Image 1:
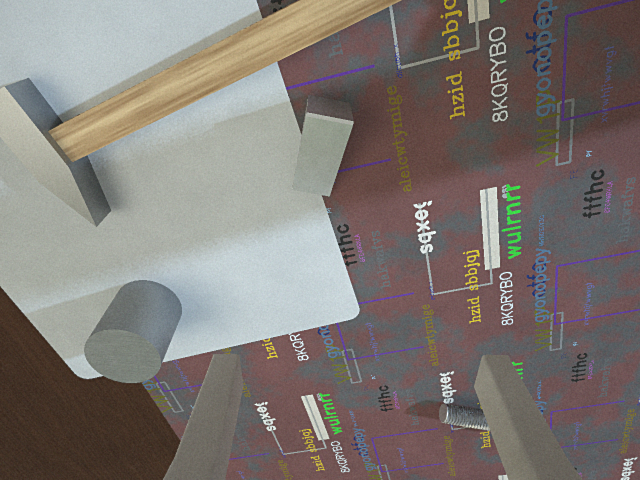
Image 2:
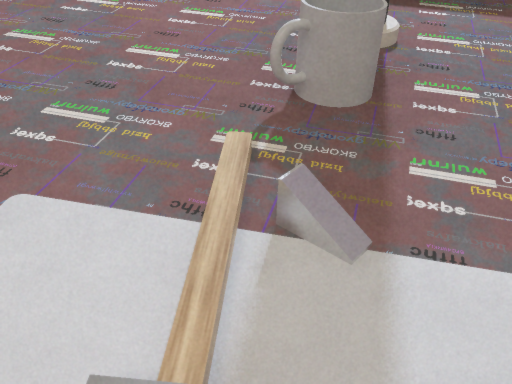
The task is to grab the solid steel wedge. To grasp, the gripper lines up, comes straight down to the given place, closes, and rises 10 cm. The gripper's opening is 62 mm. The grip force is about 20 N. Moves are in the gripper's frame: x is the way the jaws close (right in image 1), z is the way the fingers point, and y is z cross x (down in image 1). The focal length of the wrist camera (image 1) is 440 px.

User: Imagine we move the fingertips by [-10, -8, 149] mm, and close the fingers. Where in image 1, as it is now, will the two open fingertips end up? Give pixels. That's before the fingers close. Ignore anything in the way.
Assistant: [263, 147] and [378, 147]

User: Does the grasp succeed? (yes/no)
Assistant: yes

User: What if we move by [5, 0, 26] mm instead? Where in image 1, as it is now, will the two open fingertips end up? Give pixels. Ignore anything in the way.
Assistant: [271, 307] and [469, 308]

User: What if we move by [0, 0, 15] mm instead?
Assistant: [249, 331] and [462, 331]

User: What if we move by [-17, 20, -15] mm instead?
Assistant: [173, 469] and [413, 470]
